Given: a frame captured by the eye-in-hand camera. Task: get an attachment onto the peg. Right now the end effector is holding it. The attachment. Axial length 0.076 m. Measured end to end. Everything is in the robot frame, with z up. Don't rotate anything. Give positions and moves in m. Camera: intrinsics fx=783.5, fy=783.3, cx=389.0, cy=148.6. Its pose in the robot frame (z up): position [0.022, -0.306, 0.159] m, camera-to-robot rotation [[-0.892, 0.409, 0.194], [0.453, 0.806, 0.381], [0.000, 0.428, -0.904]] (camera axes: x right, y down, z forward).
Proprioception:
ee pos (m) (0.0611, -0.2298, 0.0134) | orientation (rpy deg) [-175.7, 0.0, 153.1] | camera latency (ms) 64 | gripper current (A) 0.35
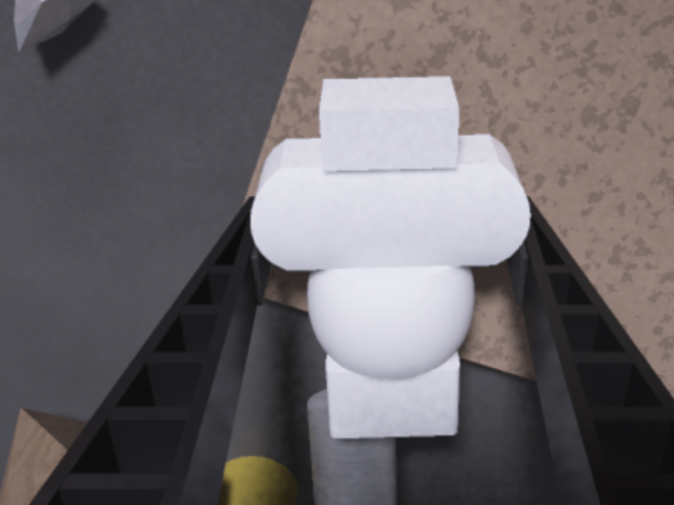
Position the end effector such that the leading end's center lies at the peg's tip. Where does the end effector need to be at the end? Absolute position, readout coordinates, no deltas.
(0.0711, -0.2314, 0.0091)
